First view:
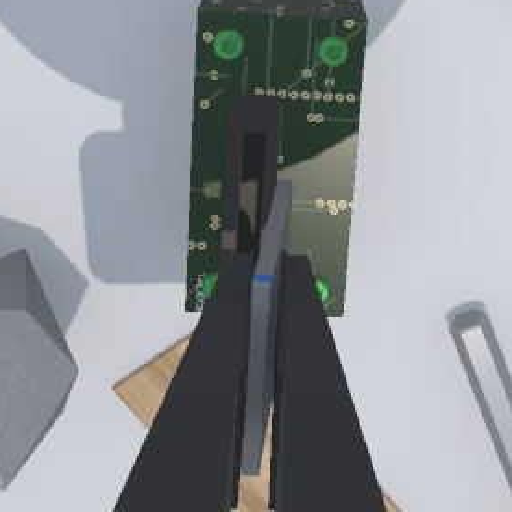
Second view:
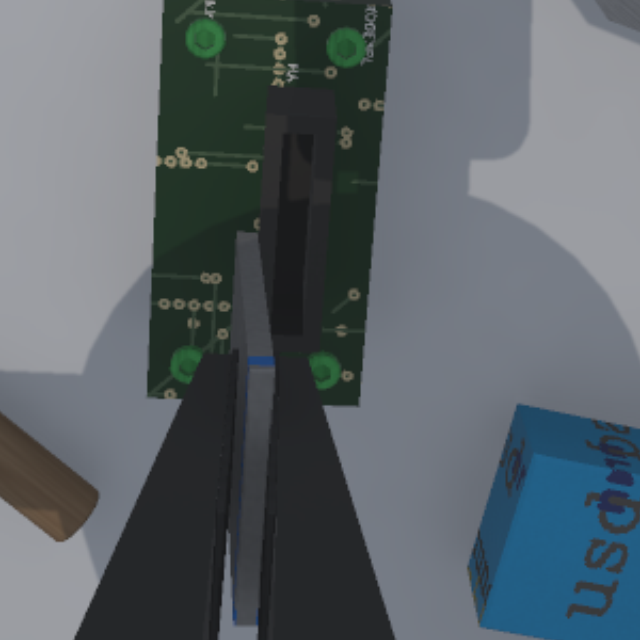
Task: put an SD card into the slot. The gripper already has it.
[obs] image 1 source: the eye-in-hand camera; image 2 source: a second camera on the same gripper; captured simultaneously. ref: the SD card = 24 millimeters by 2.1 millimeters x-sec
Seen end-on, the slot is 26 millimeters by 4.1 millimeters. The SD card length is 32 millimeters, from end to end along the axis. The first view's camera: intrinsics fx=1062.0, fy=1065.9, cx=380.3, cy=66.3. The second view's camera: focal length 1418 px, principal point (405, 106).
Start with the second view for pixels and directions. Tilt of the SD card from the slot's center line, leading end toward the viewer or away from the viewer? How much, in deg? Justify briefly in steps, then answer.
If it were straight, the SD card would be seen about 24° from end-on
It's seen about 25° from end-on
Its tail end leans 25 - 24 = 1° away from the viewer, so its leading end points toward the viewer
So: 1° toward

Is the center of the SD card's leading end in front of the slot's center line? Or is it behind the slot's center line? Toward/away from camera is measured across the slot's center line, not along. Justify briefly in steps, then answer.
The second view: leading end at (240, 339), slot at (293, 236)
The first view: leading end at (280, 259), slot at (249, 208)
Let g be the gap along the axis, d the offset away from the second view's camera, and s the offset to the right in the second view
s ≈ -5.3 mm
In the second view it looks 10.7 mm out along the axis: 0.35 g + 0.94 d + 0.04 s = 10.7
In the first view it looks 6.7 mm out along the axis: 0.39 g - 0.92 d + 0.06 s = 6.7
Solving: g = 24.2 mm, d = 2.6 mm
So: behind

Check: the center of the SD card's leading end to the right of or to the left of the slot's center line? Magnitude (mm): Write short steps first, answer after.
Leading end at (240, 339), slot at (293, 236)
Gap along the axis ≈ 24.3 mm
Pushed straight in, it lands at (247, 255)
Its miss has a component of 44.3 px to the left
Scale that way ≈ 8.3 px/mm
Offset = 44.3 / 8.3 = 5.3 mm
So: 5.3 mm left

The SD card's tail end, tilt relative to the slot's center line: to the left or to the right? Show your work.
Leading end at (240, 339)
30 mm back along its center line: (252, 489)
If it were straight, that would be at (227, 488)
The difference has a component of 25.7 px to the right
At about 11.92 px/mm, that's 25.7 / 11.92 = 2.2 mm
Its tail end leans asin(2.2 / 30) = 4° that way, so its leading end points to the left
So: right
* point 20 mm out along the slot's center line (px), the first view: (243, 261)
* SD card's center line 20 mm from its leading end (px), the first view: (266, 329)
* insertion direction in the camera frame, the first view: [-0.07, -0.26, 0.96]
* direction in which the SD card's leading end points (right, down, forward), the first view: [0.00, -0.25, 0.97]
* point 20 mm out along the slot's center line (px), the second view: (292, 301)
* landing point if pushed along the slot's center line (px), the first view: (283, 194)

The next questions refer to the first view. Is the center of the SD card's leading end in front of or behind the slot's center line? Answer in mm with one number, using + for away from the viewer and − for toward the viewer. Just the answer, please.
-2.8

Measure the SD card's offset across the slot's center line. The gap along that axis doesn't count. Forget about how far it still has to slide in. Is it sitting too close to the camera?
Yes

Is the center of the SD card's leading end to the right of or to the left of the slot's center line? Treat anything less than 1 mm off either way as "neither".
right

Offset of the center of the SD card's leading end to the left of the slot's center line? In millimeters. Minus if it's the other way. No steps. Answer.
-5.3
